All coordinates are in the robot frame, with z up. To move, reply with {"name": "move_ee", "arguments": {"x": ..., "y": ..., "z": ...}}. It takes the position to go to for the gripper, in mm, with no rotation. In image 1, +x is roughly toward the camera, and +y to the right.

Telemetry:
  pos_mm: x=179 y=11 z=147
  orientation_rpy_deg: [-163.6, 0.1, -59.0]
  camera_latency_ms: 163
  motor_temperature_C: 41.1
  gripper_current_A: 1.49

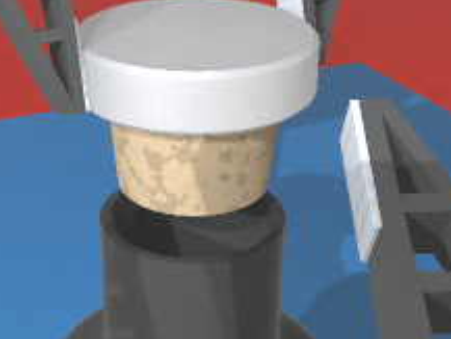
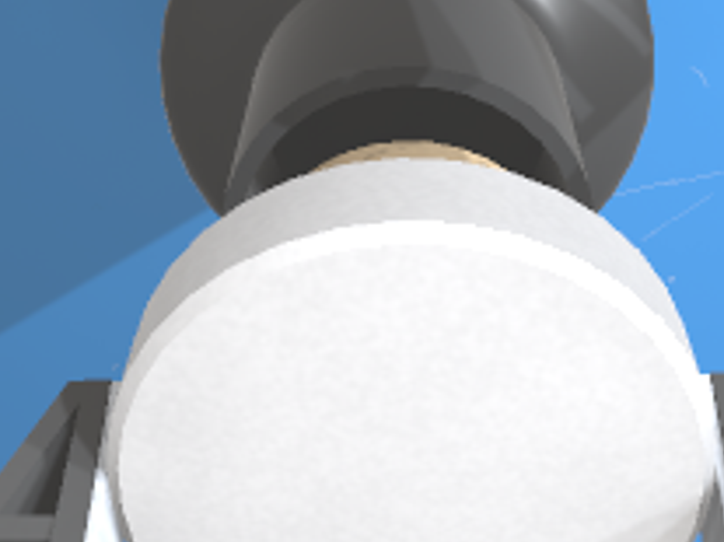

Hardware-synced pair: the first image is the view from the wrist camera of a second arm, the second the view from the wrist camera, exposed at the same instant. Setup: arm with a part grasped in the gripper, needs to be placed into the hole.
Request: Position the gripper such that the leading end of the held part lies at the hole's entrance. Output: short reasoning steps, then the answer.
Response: Now at x=179 y=11 z=147
Move by x=0 y=0 z=-7
x: 179 + 0 = 179
y: 11 + 0 = 11
z: 147 - 7 = 140
Final answer: {"name": "move_ee", "arguments": {"x": 179, "y": 11, "z": 140}}
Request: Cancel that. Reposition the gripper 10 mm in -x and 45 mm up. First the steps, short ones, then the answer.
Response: Now at x=179 y=11 z=147
Move by x=-10 y=0 z=45
x: 179 - 10 = 169
y: 11 + 0 = 11
z: 147 + 45 = 192
Final answer: {"name": "move_ee", "arguments": {"x": 169, "y": 11, "z": 192}}
